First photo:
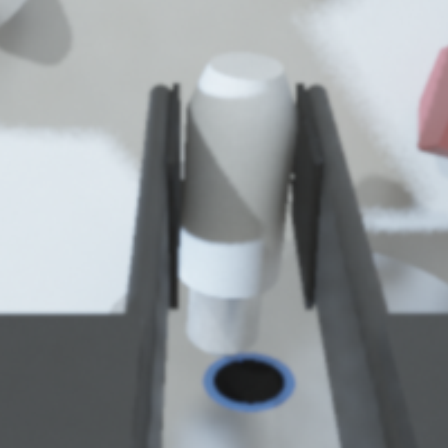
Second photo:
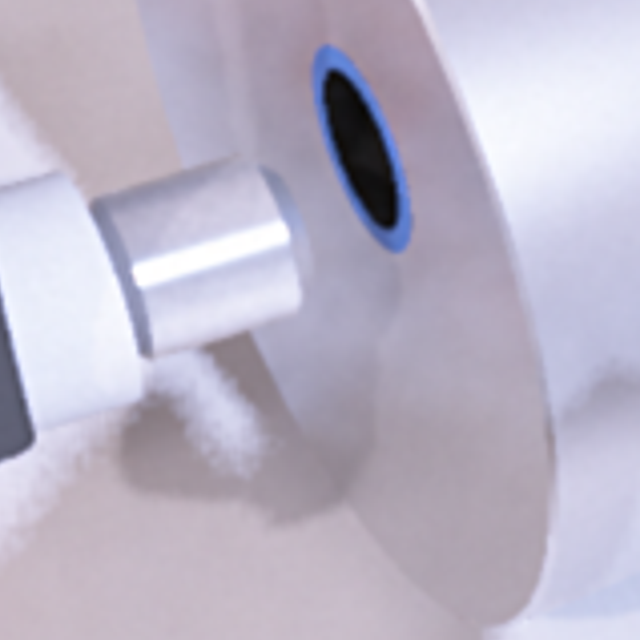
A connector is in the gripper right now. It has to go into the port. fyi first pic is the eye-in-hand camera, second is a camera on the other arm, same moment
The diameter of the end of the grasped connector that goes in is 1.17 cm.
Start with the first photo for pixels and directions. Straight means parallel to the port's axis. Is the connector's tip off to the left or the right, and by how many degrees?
The left, 4°
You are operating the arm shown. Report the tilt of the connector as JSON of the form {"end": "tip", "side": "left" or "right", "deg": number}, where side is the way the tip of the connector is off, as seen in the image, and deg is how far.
{"end": "tip", "side": "left", "deg": 4}
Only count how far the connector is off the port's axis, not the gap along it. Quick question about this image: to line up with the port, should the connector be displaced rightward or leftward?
It should be displaced rightward.
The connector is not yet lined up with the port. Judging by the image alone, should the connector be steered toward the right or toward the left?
Toward the right
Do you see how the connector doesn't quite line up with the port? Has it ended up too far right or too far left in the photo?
It's ended up too far left.
